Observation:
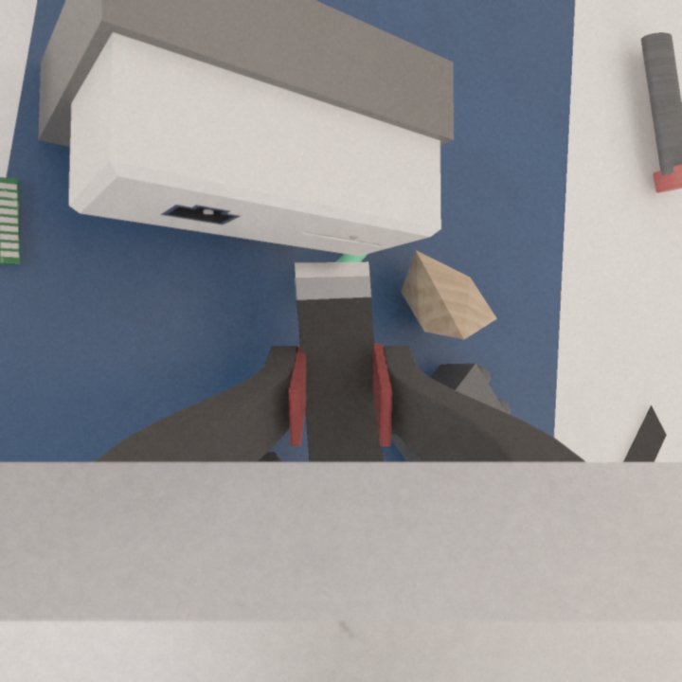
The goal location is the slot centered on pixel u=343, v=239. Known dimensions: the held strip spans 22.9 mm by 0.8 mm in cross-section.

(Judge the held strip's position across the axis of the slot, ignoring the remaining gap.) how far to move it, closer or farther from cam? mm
closer, 17.5 mm

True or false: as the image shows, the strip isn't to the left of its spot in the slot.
False

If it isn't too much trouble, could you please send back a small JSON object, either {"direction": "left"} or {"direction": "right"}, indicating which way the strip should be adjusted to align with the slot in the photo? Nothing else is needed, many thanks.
{"direction": "right"}

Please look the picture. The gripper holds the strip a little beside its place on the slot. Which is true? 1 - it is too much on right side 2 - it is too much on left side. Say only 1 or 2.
2

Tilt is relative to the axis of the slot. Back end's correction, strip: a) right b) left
b

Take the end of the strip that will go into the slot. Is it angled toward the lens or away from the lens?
Toward the lens
